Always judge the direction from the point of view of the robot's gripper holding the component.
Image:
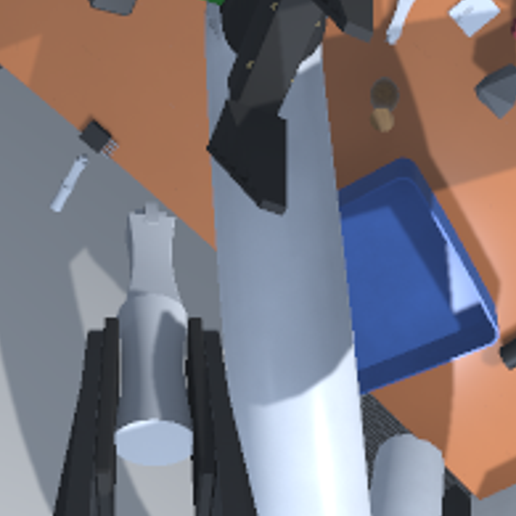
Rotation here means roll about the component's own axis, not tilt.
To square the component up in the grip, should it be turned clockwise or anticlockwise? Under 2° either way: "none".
Anticlockwise
